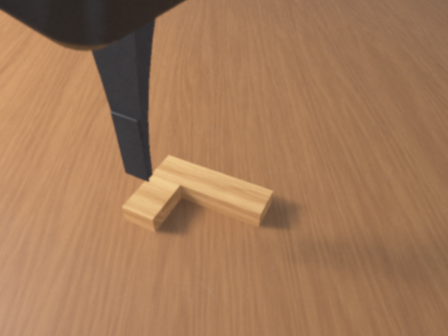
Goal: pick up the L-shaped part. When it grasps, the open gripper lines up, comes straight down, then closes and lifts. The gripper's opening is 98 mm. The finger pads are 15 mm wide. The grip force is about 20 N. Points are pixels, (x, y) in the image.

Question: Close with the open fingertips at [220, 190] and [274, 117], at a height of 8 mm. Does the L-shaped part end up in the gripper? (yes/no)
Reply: no
